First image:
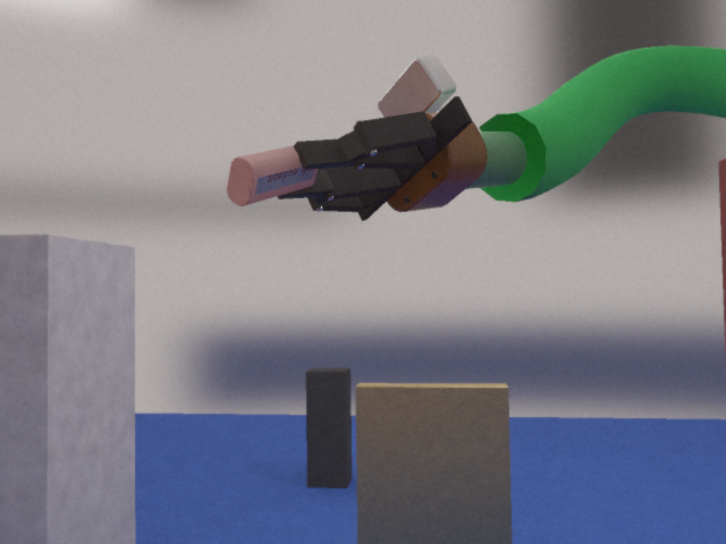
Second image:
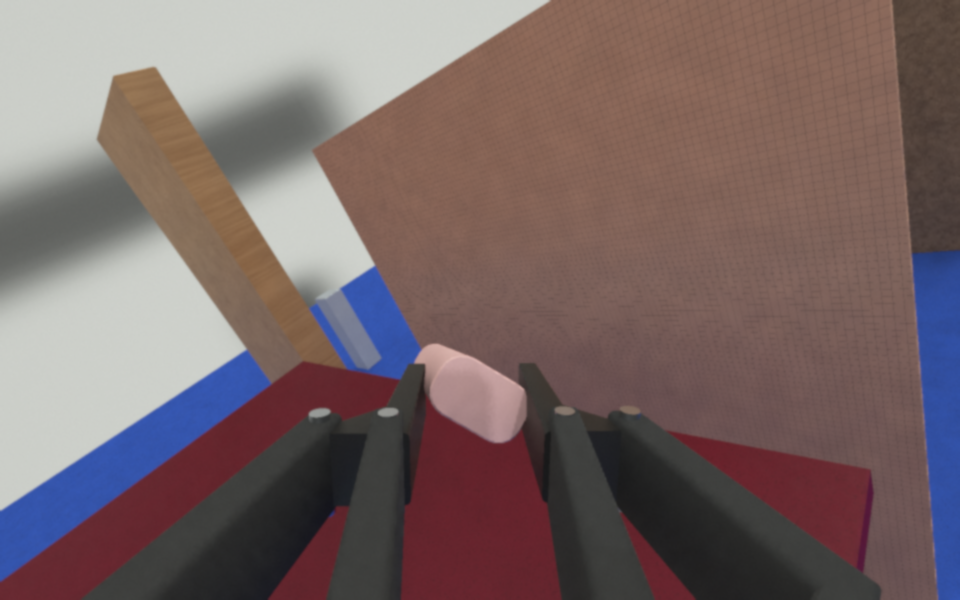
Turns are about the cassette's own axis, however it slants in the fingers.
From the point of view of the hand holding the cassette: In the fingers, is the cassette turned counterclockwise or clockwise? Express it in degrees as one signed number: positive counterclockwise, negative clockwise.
-30.9

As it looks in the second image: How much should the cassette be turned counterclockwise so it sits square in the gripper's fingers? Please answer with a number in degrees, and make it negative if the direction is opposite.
+30.9
